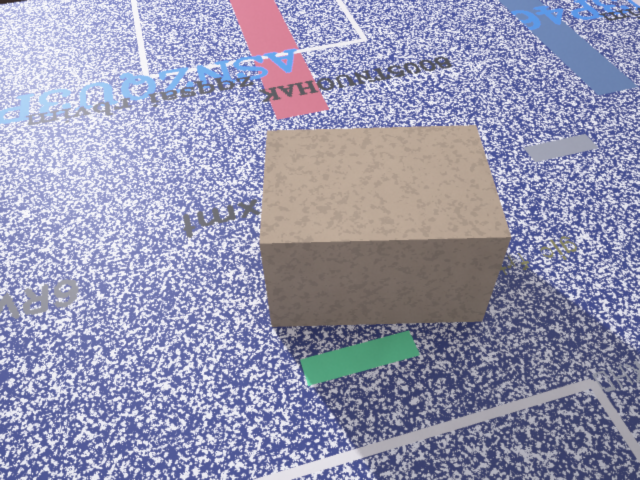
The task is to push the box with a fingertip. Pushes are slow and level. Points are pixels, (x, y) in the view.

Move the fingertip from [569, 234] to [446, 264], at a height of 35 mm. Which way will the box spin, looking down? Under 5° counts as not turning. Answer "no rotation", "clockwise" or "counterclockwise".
clockwise
